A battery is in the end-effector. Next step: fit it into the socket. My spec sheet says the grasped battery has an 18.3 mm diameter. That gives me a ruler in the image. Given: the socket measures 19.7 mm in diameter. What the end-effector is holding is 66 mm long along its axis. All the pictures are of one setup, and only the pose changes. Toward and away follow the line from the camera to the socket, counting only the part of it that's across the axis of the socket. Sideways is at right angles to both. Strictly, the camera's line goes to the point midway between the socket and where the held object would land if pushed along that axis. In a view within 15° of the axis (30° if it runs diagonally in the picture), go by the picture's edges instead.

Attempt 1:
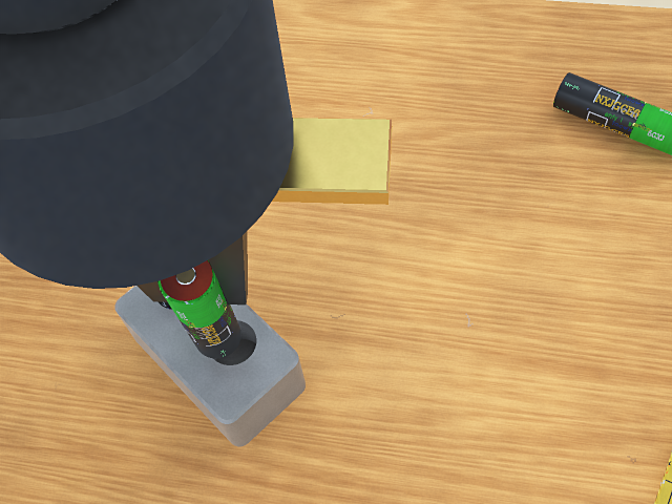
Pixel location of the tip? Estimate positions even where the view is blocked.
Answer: (217,335)

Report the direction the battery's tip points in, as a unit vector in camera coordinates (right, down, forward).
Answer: [0.02, 0.38, 0.92]

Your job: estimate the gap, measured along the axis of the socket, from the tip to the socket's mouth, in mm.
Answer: 11.5 mm

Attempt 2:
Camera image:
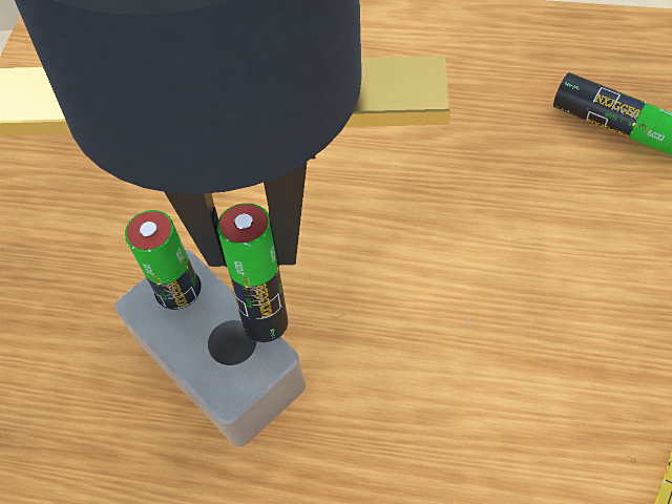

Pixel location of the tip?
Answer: (265,323)

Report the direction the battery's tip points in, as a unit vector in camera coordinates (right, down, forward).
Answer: [0.05, 0.59, 0.81]

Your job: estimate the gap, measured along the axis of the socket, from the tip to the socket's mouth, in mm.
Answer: 1.1 mm

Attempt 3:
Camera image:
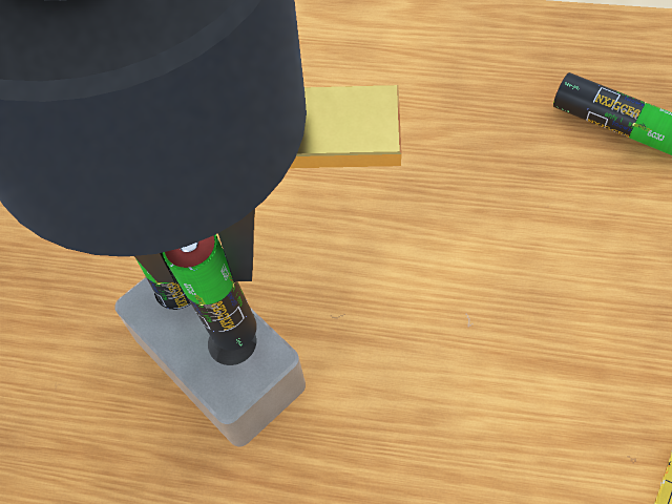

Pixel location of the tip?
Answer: (233,329)

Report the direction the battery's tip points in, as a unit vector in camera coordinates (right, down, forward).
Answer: [0.11, 0.50, 0.86]

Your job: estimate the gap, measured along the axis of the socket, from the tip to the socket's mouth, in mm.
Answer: 10.8 mm

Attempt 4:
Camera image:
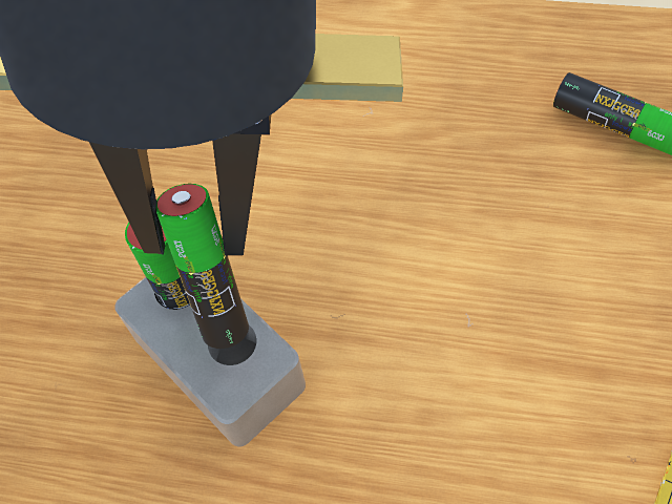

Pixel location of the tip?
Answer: (225,331)

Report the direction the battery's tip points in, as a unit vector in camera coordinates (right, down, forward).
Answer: [0.14, 0.73, 0.66]

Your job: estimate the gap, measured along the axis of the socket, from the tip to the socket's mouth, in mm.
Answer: 14.6 mm
